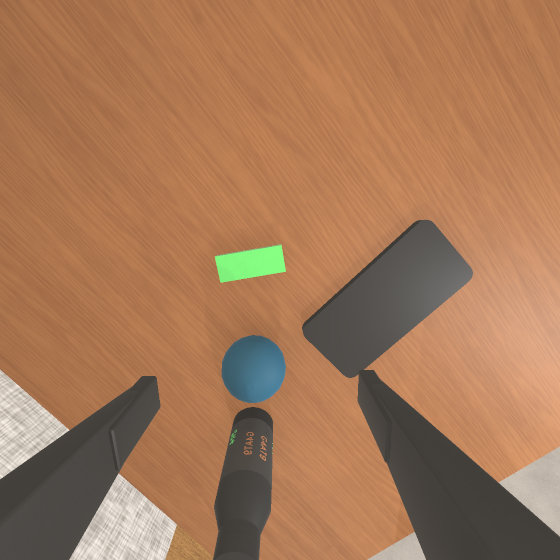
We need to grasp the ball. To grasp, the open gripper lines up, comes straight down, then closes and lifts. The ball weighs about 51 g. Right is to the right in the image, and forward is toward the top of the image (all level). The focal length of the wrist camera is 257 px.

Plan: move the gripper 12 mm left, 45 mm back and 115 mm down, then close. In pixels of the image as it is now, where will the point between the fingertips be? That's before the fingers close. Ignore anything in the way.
(256, 354)

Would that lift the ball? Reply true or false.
true
